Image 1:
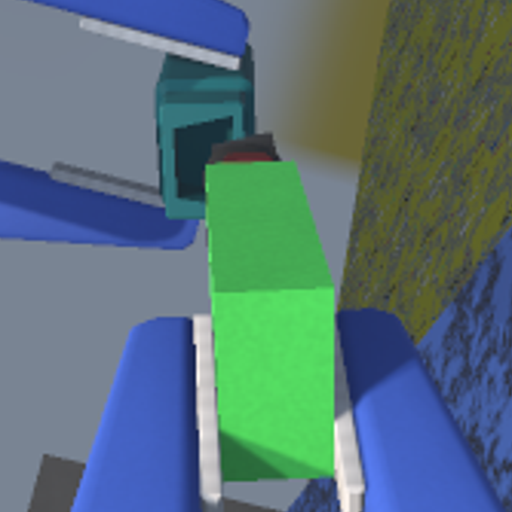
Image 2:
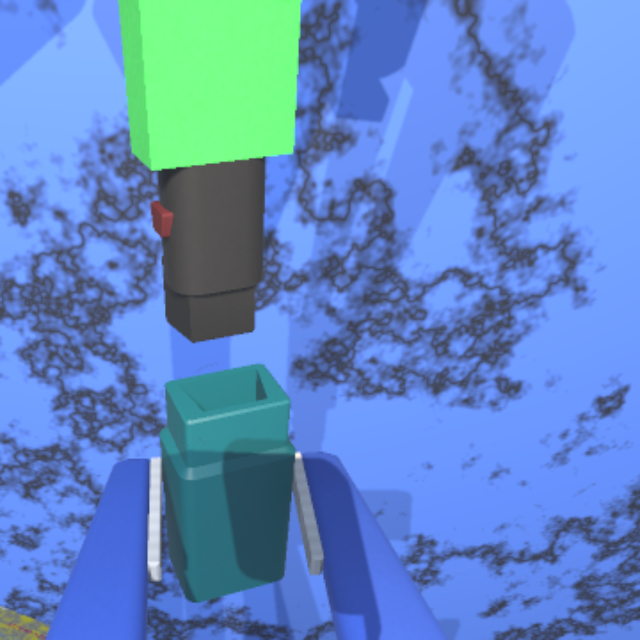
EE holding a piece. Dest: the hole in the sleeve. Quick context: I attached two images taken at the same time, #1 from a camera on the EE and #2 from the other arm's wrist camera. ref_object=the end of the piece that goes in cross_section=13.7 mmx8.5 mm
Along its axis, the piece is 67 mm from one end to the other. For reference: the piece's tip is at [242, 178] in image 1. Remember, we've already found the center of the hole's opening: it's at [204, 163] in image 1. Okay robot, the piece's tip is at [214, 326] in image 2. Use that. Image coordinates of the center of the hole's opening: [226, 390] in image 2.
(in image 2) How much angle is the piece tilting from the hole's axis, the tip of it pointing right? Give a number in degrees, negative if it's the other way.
1
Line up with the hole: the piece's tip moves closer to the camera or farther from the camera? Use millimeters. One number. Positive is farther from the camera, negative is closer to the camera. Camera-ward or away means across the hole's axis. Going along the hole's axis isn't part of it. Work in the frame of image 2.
-5
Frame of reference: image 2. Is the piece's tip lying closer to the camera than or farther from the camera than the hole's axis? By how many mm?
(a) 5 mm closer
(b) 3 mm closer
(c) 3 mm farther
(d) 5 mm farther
d
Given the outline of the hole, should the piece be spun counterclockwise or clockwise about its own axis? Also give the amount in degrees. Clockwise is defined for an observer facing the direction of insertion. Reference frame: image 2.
0°
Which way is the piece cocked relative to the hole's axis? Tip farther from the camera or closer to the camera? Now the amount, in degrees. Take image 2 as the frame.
3° closer
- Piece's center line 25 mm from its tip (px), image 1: [251, 237]
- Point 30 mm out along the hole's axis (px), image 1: [197, 228]
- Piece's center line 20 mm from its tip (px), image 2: [211, 197]
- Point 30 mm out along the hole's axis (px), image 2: [227, 203]
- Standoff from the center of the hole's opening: 9 mm
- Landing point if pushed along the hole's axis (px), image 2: [214, 372]
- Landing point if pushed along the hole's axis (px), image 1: [242, 161]
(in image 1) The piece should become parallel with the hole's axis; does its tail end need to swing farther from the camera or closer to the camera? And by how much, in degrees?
0°
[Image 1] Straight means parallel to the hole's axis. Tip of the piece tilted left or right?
Left
